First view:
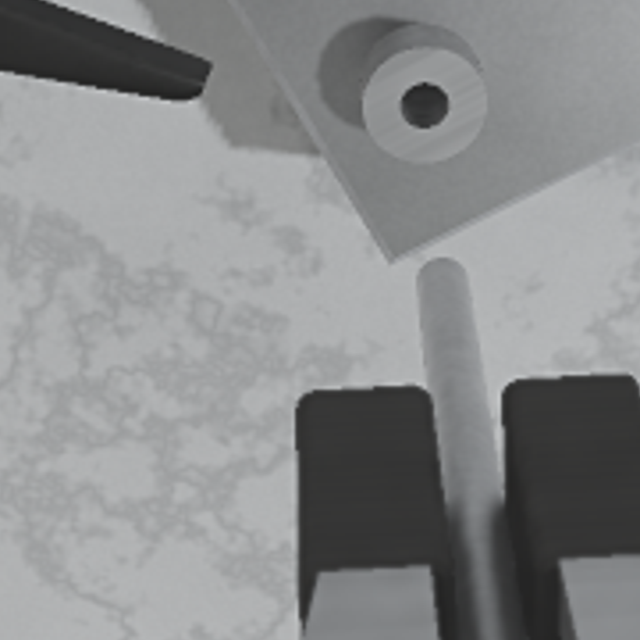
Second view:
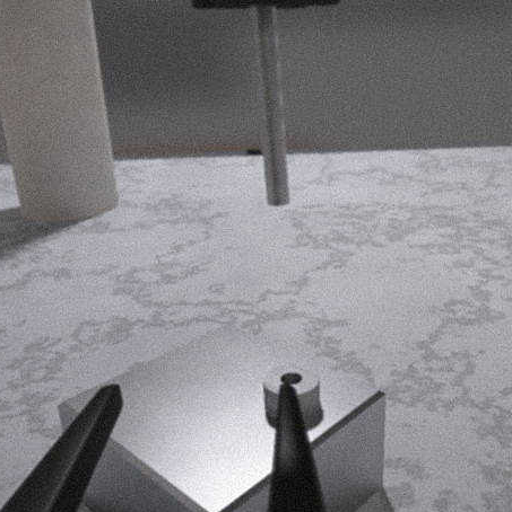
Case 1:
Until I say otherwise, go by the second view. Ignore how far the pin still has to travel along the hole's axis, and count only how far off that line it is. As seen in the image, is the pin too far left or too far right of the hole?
Too far left
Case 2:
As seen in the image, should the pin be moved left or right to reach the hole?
Right
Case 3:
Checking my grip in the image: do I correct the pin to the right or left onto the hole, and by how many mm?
Right, 1.1 mm
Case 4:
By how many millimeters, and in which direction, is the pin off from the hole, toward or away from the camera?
1.5 mm toward the camera
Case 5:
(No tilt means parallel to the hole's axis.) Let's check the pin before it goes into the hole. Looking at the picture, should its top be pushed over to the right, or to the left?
Right
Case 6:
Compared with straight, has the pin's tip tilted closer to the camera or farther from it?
Farther from the camera.
